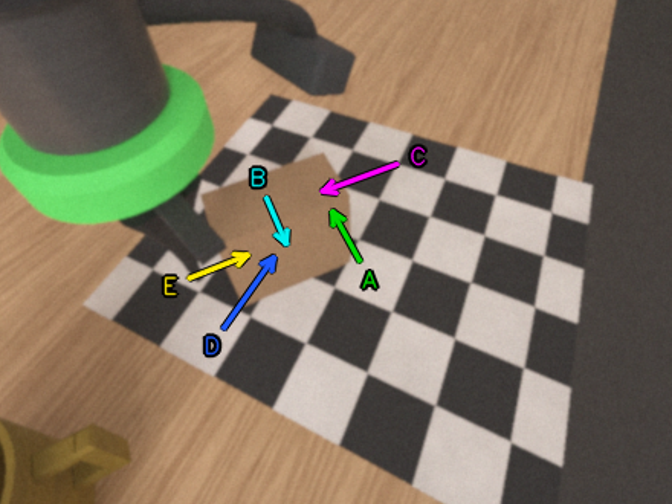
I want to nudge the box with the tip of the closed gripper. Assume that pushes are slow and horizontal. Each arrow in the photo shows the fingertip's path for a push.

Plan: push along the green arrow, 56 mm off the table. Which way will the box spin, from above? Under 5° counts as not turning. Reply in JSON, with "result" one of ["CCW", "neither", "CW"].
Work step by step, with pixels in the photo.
The push goes from (359, 260) to (332, 211).
In the photo, it goes mostly up.
The center of mass is at (282, 231). Projected to the push's height, it's at (280, 220).
The push's line passes right of the center of mass.
Pushing up, right of the center of mass, turns it counterclockwise.
Answer: {"result": "CCW"}
